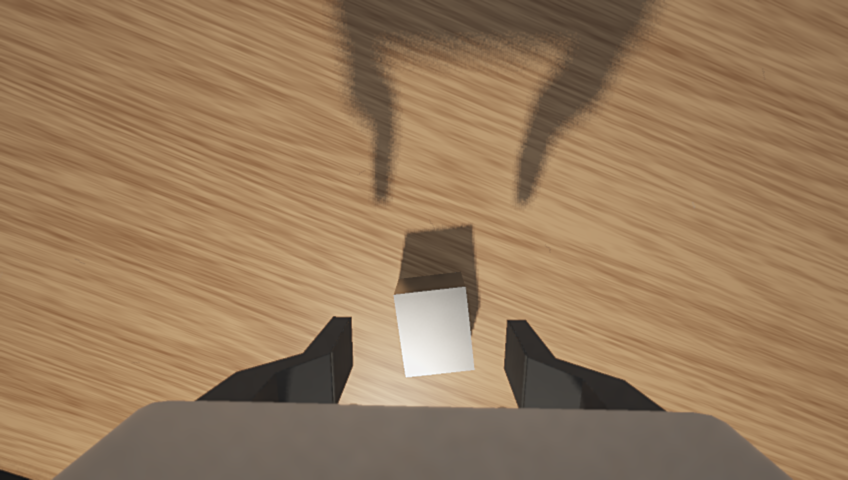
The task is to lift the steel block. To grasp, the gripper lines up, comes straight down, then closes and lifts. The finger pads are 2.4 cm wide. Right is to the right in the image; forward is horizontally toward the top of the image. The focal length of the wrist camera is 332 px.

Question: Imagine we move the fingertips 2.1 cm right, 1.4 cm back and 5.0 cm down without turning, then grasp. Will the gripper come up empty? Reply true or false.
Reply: true

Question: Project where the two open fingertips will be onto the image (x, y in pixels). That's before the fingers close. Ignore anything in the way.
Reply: (408, 321) and (521, 323)

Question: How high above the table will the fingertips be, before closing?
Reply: 1.1 cm
